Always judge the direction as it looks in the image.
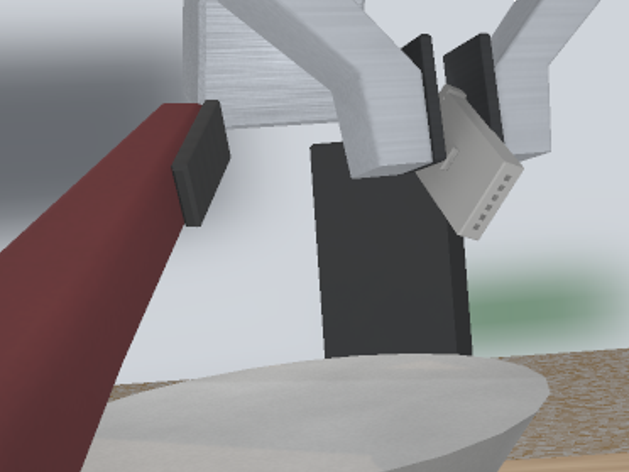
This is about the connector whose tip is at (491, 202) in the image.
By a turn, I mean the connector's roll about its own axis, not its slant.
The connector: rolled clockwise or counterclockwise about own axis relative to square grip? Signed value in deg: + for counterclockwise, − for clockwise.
-23
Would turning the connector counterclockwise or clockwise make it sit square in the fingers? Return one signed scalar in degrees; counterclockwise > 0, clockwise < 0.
+23
